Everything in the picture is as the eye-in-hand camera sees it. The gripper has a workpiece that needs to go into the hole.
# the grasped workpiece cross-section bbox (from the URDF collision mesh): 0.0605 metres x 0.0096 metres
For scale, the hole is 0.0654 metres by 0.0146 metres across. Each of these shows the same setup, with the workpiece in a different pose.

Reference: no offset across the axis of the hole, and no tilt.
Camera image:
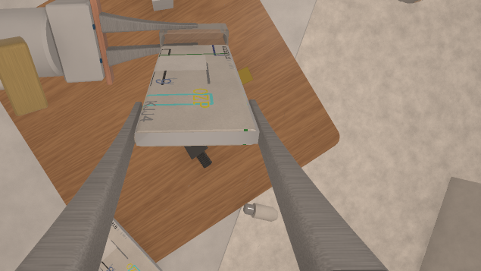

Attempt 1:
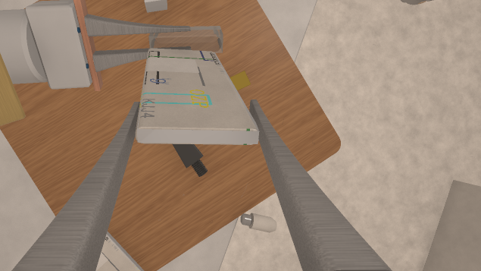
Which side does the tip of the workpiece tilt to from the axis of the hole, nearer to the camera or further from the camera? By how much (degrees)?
Further, 3°
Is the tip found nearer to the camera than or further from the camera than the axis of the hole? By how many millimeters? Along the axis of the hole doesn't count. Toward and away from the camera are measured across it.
Further, 5.9 mm
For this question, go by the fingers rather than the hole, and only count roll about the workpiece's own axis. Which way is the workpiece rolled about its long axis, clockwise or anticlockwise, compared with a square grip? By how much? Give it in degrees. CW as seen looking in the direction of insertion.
Clockwise, 6°
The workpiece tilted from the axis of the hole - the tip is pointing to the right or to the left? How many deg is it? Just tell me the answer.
Left, 5°
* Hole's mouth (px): (186, 45)
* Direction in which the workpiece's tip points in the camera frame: [-0.09, -0.48, 0.87]

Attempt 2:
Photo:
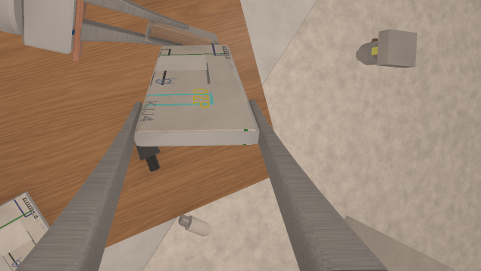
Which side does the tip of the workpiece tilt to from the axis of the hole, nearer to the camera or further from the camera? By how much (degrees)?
Further, 1°
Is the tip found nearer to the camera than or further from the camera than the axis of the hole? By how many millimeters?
Further, 4.7 mm
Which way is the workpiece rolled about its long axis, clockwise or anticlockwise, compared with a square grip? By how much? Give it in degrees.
0°
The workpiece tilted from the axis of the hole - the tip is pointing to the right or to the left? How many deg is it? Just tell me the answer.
Right, 3°
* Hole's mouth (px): (181, 42)
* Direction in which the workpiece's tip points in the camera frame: [0.01, -0.52, 0.86]
